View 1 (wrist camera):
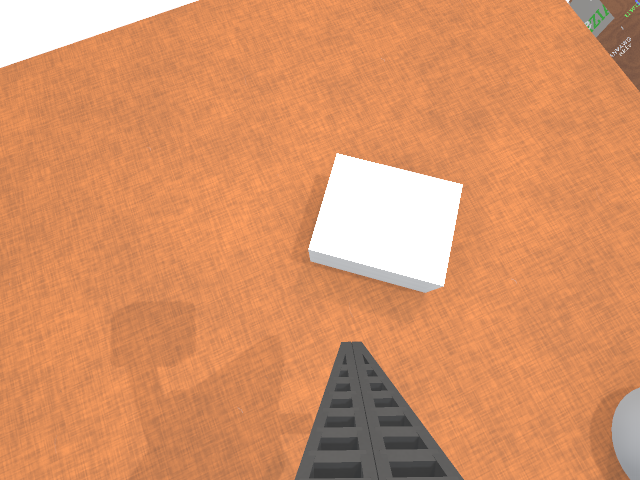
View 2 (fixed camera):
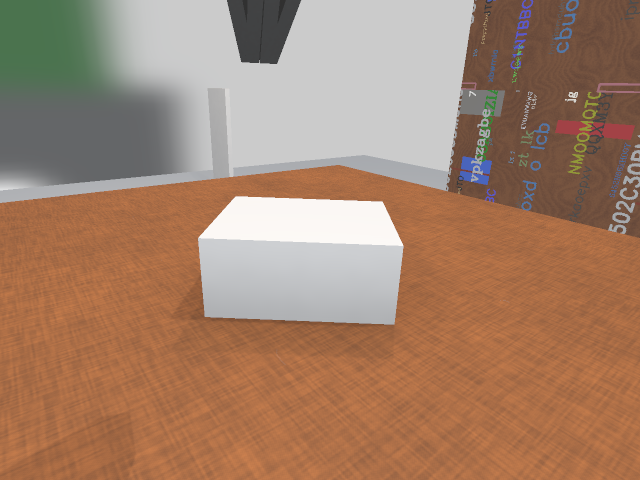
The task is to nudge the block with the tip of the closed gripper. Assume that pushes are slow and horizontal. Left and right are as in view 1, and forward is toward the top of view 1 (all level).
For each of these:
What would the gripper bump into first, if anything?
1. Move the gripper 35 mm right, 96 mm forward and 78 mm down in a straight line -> The block
